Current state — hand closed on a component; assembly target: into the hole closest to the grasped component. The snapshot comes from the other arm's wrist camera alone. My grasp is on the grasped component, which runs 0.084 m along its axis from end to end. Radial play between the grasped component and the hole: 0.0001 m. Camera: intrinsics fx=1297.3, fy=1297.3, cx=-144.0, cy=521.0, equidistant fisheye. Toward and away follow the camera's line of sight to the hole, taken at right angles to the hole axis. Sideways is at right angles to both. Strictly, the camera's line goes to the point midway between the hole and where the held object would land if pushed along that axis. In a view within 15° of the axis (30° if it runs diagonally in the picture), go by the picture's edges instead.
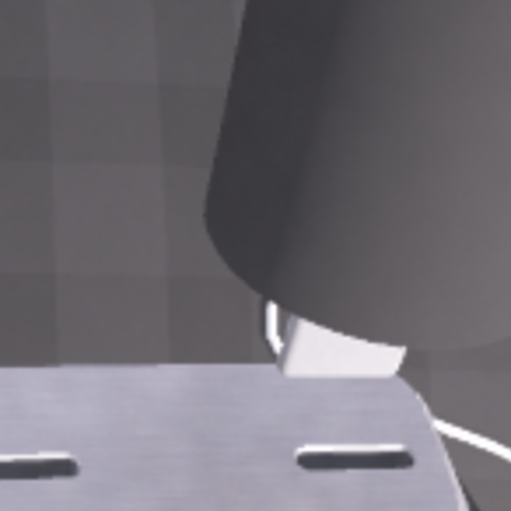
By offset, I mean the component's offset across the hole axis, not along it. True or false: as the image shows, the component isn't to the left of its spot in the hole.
False
